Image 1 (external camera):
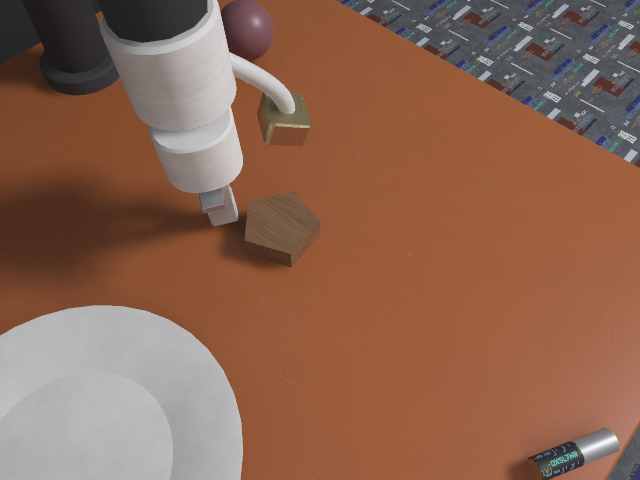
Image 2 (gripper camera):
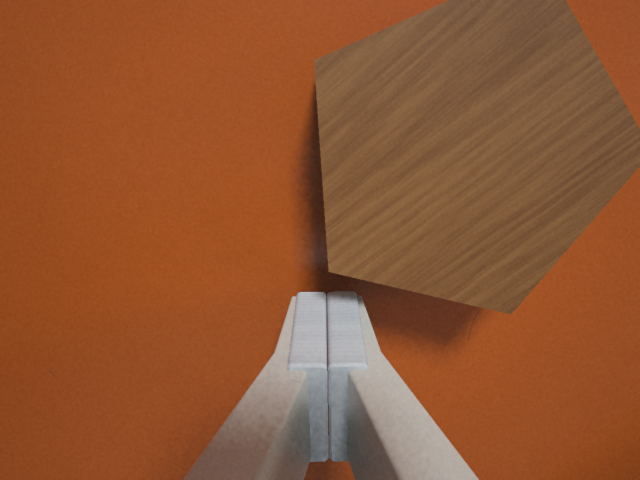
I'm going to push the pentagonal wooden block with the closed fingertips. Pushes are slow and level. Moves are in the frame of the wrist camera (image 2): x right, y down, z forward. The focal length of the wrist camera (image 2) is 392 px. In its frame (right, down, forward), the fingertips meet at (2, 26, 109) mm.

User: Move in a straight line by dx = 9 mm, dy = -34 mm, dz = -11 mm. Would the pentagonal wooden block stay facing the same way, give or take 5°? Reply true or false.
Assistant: false

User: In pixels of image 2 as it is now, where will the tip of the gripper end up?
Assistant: (364, 208)

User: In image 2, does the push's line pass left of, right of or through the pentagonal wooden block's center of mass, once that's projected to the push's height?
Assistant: Left of it
